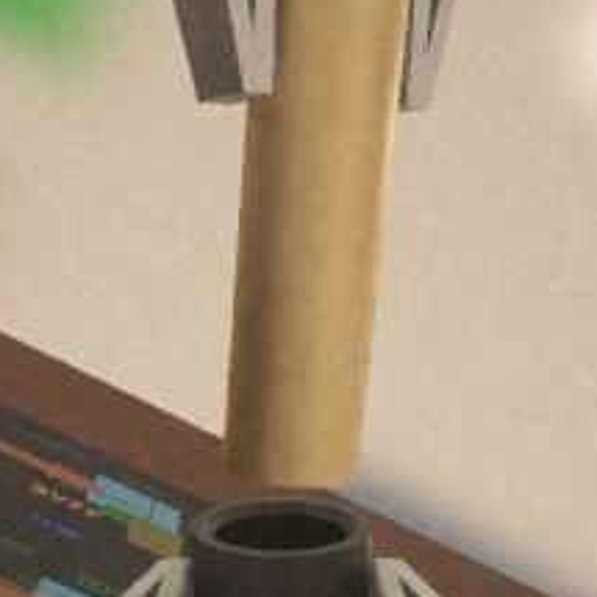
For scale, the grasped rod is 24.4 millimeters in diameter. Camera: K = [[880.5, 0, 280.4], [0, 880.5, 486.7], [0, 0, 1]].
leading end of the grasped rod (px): (289, 469)
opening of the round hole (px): (280, 523)
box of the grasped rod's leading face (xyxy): [222, 454, 357, 487]
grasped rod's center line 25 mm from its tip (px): (302, 329)
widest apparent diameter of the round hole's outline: 133 px
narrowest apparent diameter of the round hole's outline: 43 px
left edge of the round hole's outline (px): (214, 523)
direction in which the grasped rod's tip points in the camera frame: [-0.08, 0.96, 0.25]
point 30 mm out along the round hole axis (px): (280, 362)
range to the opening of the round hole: 16.4 cm
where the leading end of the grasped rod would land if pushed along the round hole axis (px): (289, 528)
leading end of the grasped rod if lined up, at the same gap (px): (280, 466)
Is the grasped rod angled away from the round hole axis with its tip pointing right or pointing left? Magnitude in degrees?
5° left
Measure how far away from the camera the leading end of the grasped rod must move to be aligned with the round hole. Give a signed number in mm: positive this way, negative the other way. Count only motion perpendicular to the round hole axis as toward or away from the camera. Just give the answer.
2
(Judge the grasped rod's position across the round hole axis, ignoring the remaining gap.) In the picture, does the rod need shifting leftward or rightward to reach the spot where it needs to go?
It needs shifting leftward.
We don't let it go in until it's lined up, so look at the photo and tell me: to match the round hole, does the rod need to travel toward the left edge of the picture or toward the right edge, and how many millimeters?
Toward the left edge, 2 mm
